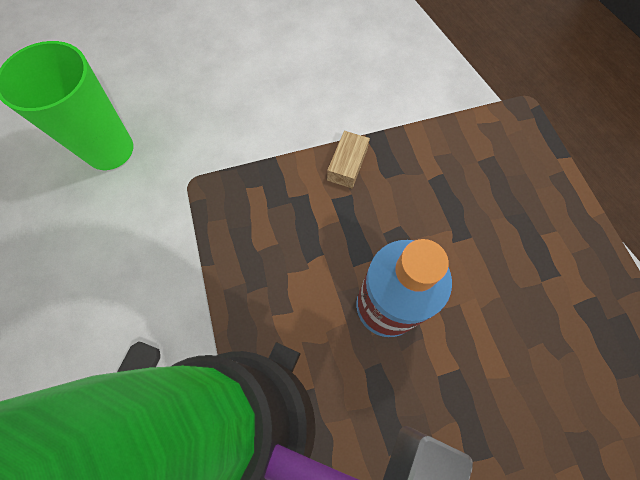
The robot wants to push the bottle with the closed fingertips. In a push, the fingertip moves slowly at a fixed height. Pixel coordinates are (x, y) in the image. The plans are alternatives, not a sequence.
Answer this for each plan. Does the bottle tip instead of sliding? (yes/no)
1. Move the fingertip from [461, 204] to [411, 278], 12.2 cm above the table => yes
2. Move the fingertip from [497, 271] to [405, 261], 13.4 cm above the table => yes
